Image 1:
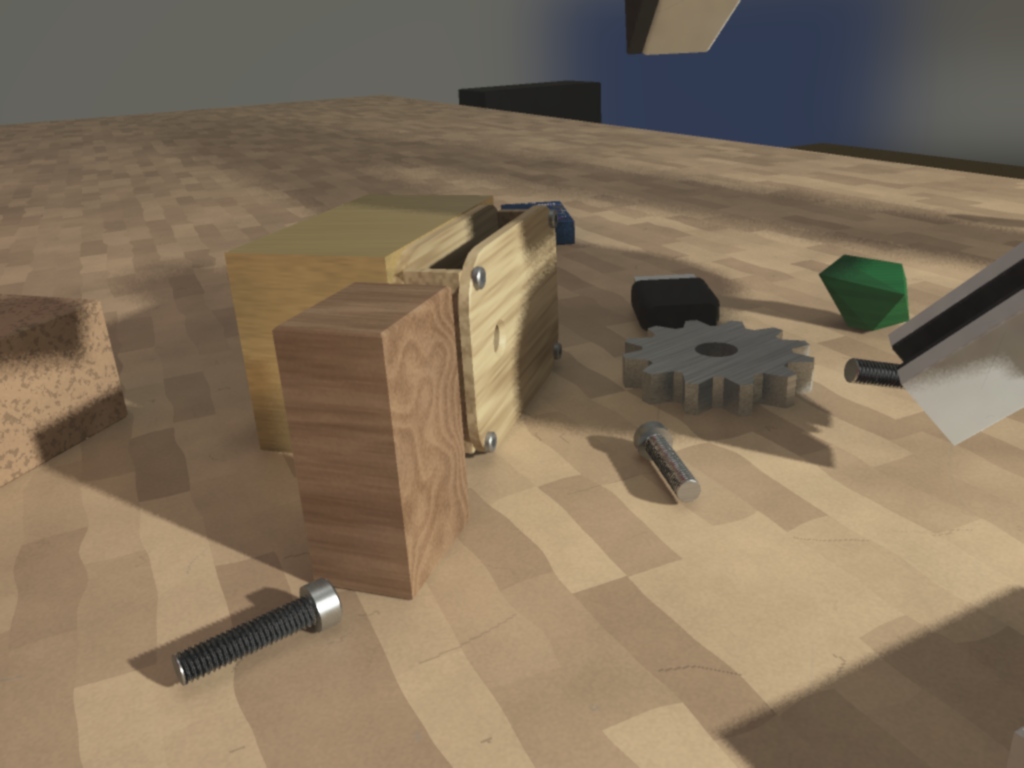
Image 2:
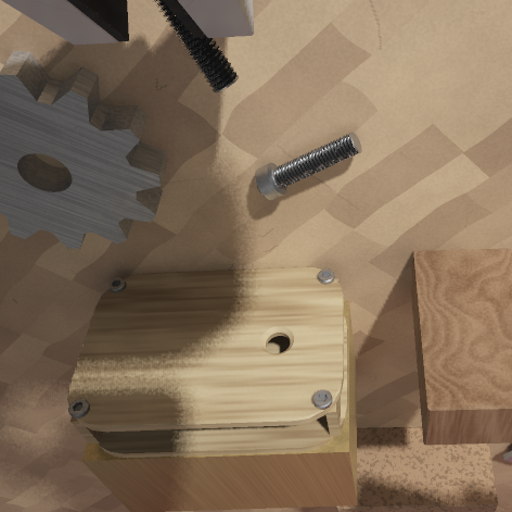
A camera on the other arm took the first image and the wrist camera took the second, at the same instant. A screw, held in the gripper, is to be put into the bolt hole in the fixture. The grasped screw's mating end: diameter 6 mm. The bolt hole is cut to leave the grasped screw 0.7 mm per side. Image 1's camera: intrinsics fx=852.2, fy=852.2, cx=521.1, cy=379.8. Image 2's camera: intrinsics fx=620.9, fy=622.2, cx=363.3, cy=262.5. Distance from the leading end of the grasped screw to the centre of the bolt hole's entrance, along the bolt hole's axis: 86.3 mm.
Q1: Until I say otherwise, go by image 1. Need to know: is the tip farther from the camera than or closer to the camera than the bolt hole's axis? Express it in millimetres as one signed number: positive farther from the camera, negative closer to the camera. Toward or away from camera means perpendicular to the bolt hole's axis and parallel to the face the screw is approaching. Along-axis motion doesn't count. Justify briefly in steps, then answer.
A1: Image 1: tip at (850, 370), bolt hole at (499, 338)
Image 2: tip at (226, 84), bolt hole at (277, 340)
Let g be the gap along the axis, d the offset away from image 1's camera, and s the offset downward in image 1
s ≈ 2.8 mm
In image 1 it looks 81.2 mm out along the axis: 0.95 g + 0.32 d = 81.2
In image 2 it looks 3.5 mm across the axis (right is positive): -0.79 d + 0.61 s = 3.5
Solving: g = 86.2 mm, d = -2.3 mm
Answer: -2.3
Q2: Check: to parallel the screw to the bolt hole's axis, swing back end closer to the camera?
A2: Yes
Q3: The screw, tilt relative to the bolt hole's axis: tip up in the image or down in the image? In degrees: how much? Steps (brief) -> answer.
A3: Tip at (850, 370)
10 mm back along its center line: (889, 375)
If it were straight, that would be at (897, 373)
The difference has a component of 2.7 px down in the image
At about 4.35 px/mm, that's 2.7 / 4.35 = 0.6 mm
Its back end leans asin(0.6 / 10) = 3° that way, so its tip points up in the image
Answer: 3 deg up
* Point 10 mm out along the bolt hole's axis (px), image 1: (536, 340)
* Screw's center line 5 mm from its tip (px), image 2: (211, 61)
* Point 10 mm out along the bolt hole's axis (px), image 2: (271, 320)
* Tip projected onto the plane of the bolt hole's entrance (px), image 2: (288, 335)
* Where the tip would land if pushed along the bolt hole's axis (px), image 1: (496, 349)
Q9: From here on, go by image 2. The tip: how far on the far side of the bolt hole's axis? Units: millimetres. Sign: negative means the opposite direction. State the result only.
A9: 0.8
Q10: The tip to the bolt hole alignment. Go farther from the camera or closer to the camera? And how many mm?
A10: 0.8 mm closer
